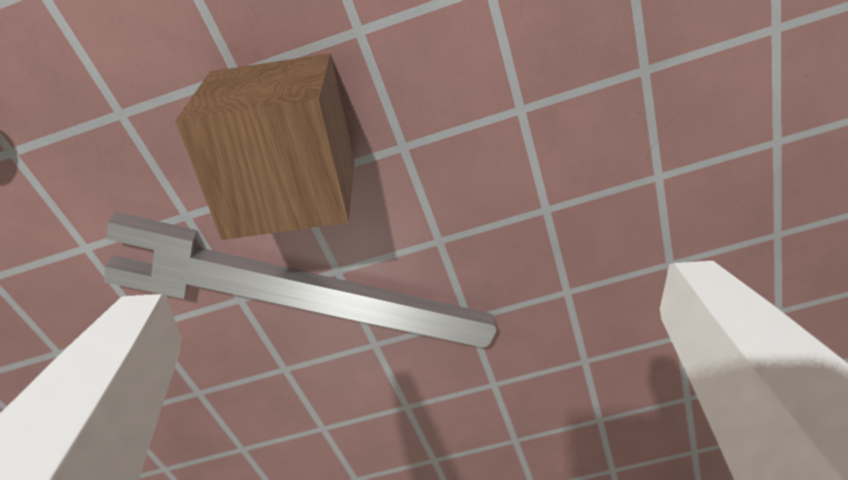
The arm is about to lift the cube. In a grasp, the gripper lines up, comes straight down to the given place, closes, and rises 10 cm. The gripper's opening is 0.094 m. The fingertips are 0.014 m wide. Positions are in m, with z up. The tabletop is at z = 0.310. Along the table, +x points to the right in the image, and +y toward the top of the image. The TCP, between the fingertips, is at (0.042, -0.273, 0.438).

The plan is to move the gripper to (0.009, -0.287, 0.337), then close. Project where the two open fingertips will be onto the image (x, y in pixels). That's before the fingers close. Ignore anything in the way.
(168, 151) and (451, 135)

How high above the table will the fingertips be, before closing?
0.027 m

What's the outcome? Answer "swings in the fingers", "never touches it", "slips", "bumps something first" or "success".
success
